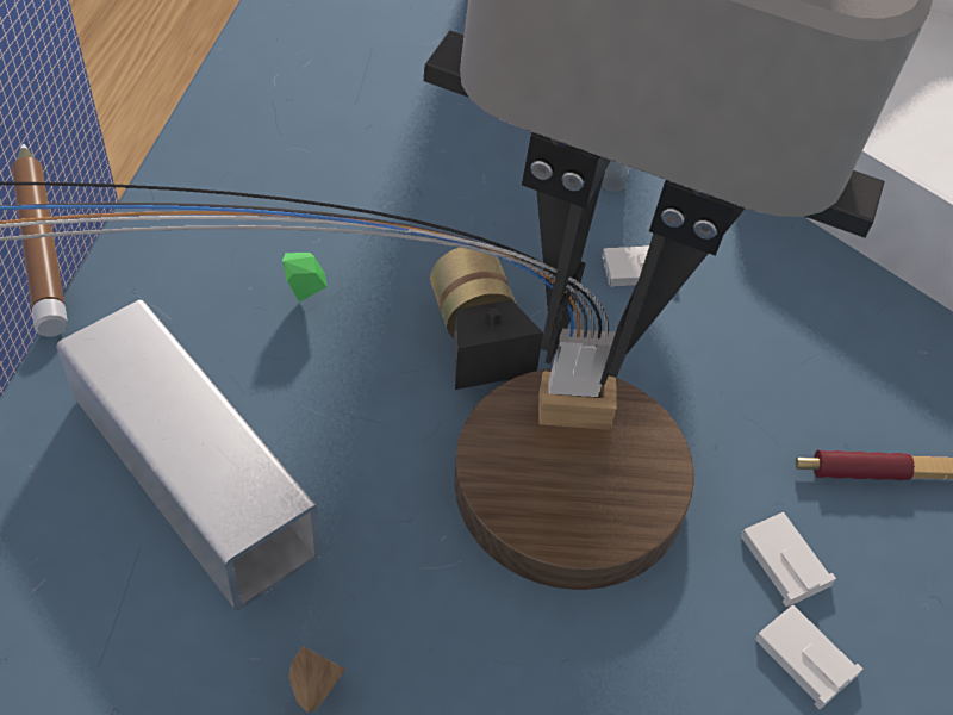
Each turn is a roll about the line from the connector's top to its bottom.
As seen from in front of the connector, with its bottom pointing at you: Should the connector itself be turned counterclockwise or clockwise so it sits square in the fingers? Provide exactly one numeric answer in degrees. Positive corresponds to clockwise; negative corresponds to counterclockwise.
-22
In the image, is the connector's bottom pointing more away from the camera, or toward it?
away
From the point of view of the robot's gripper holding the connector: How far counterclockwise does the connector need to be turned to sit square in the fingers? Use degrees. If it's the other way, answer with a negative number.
-22
